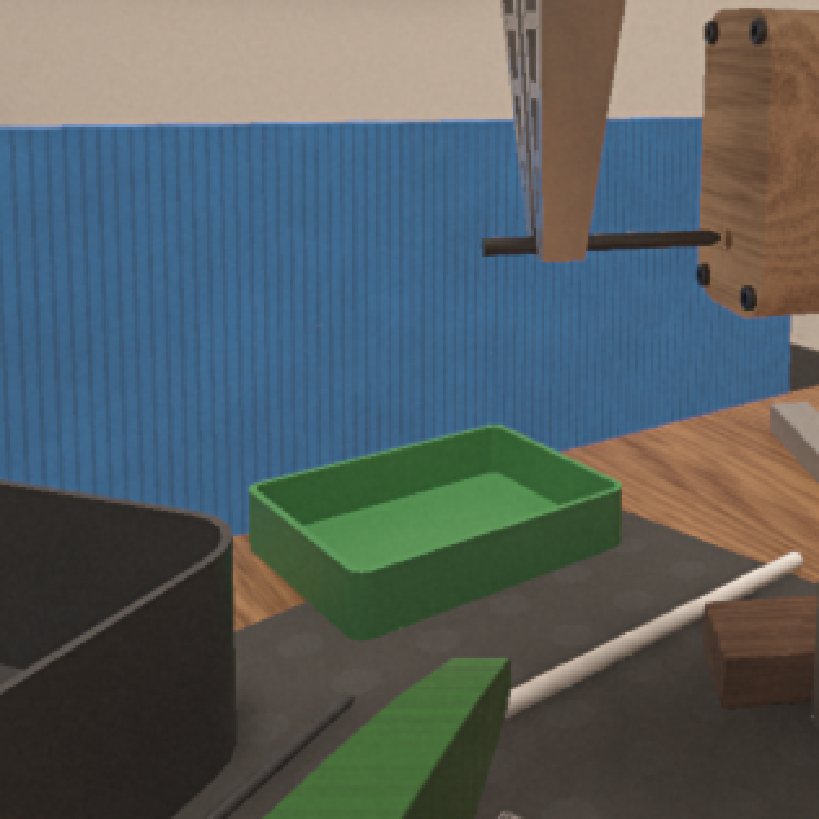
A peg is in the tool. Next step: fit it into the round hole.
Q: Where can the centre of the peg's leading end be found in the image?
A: (718, 237)
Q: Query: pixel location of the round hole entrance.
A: (727, 239)
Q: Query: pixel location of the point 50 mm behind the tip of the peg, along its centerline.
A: (510, 246)
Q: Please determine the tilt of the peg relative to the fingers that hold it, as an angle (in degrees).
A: 90°
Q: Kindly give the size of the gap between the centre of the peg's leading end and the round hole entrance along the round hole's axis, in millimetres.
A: 2.4 mm
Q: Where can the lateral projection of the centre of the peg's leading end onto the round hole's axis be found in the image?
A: (718, 239)
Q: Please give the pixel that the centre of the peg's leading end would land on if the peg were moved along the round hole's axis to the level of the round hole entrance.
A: (727, 237)
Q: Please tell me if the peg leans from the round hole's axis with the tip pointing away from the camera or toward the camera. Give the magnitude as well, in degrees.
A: 0°
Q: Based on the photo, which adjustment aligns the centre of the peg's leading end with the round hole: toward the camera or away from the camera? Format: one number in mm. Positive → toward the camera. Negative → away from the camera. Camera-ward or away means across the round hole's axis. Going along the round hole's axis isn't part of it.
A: -0.1
